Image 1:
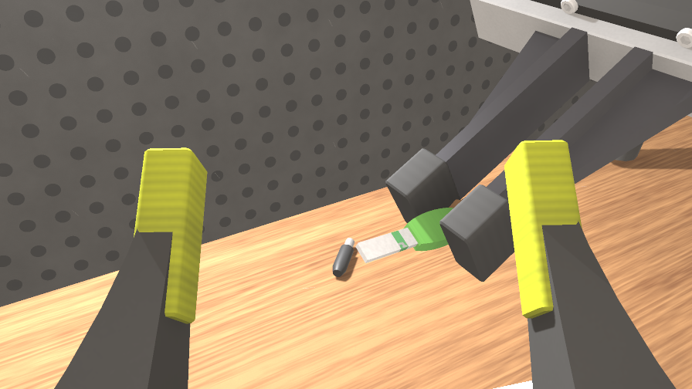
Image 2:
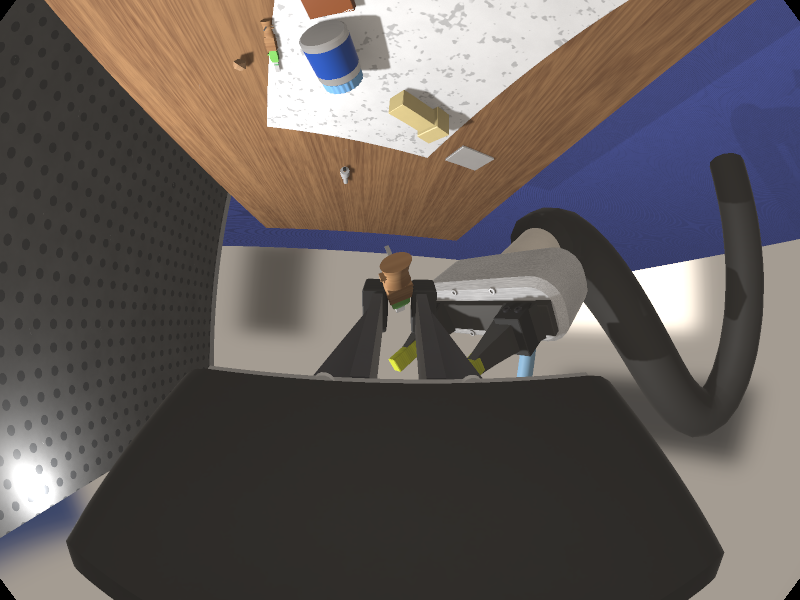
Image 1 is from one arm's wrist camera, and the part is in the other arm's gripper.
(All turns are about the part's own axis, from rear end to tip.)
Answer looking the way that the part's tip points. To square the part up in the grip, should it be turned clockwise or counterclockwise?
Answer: clockwise
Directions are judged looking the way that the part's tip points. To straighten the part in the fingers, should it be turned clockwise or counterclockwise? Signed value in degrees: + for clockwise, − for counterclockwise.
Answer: 23
